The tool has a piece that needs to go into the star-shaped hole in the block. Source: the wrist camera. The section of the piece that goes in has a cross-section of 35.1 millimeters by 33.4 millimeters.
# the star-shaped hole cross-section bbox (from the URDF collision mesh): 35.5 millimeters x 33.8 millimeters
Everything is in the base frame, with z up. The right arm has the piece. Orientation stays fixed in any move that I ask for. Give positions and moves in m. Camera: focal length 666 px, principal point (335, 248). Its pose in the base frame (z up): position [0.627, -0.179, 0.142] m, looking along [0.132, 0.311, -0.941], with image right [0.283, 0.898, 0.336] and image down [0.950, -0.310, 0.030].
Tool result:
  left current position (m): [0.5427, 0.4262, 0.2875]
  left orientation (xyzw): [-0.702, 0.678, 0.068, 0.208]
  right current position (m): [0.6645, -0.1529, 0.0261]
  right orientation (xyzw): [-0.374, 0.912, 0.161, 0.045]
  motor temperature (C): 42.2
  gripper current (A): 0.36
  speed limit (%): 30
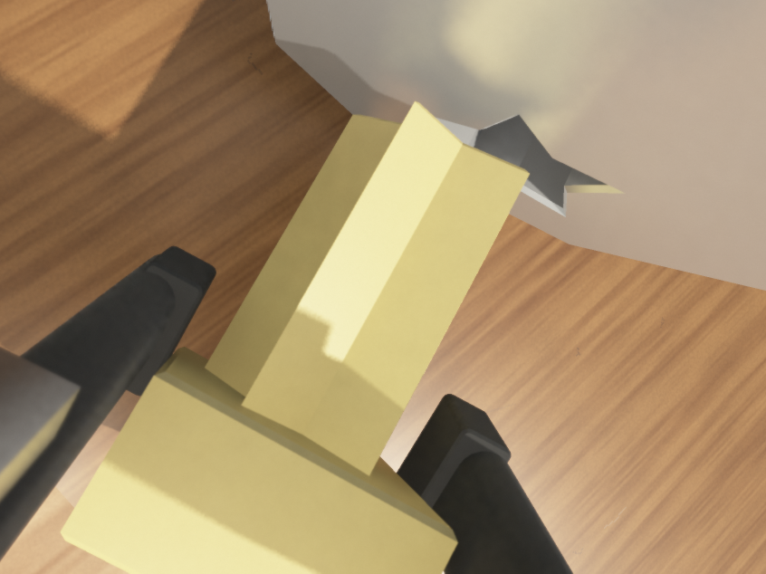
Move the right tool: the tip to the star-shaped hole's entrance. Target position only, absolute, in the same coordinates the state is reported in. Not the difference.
[0.6699, -0.1401, 0.0271]
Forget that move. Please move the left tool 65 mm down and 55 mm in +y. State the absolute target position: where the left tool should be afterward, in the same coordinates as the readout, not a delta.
[0.5427, 0.4812, 0.2225]
